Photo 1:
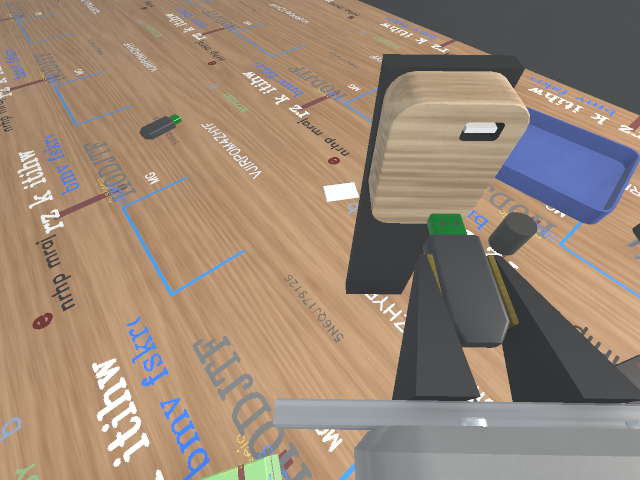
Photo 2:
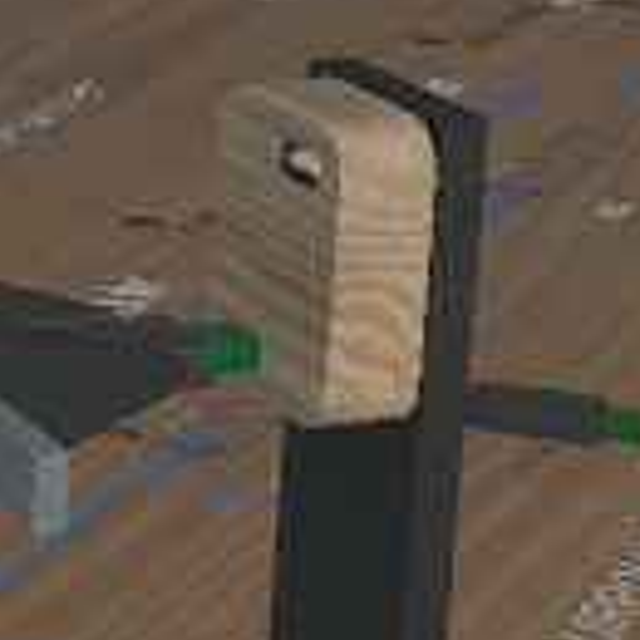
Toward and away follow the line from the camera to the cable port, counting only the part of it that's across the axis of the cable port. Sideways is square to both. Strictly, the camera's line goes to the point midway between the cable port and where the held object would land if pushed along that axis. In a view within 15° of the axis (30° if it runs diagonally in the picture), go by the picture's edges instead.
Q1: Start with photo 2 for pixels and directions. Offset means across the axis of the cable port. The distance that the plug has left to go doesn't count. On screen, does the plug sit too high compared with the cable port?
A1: No
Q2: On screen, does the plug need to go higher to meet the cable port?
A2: Yes
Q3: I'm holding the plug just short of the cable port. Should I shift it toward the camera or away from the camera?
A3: I should shift it toward the camera.
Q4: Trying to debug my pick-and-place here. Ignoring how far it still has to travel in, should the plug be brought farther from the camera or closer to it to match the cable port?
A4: Closer
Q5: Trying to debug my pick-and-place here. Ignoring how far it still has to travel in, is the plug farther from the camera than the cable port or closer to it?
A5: Farther
